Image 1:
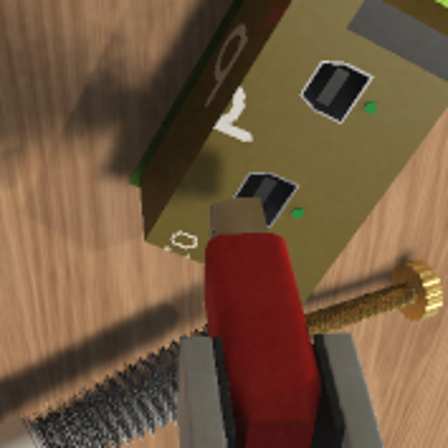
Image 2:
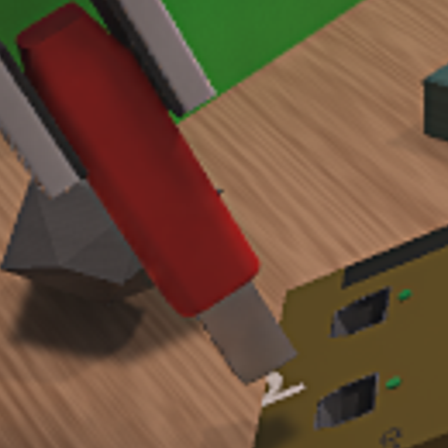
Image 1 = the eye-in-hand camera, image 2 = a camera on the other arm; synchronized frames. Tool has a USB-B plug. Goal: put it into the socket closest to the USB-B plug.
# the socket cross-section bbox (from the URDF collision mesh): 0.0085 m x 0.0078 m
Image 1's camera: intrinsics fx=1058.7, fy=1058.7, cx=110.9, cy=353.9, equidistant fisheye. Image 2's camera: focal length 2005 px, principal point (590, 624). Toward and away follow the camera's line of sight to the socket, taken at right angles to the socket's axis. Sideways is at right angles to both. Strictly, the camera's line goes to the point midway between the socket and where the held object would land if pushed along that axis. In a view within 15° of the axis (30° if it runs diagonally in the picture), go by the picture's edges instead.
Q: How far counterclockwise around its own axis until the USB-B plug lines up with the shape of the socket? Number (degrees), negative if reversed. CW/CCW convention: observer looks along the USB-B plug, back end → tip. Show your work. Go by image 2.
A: Across its tip, its midline runs from (238, 379) to (288, 346)
Matched to the socket, that would run from (237, 373) to (290, 352)
So it's rolled about 27° counterclockwise
So: -27
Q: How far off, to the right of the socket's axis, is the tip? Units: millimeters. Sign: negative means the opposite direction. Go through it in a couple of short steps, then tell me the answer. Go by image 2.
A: Tip at (263, 362), socket at (346, 403)
Gap along the axis ≈ 9.5 mm
Pushed straight in, it lands at (301, 422)
Its miss has a component of 48.3 px left
Scale that way ≈ 8.09 px/mm
Offset = 48.3 / 8.09 = 6.0 mm
So: -6.0
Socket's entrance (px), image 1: (262, 197)
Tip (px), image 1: (234, 219)
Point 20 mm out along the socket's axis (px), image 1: (281, 273)
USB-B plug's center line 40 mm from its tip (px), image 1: (271, 408)
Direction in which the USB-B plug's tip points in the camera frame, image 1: [-0.02, -0.67, 0.75]
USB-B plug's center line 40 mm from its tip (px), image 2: (82, 76)
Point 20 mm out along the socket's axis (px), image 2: (266, 271)
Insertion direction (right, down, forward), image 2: [0.40, 0.71, 0.58]
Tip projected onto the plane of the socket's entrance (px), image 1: (226, 185)
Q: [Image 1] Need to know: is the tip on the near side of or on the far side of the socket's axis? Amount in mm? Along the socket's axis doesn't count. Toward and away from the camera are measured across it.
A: Near side, 3.7 mm
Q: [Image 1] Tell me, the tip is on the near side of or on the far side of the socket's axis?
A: Near side
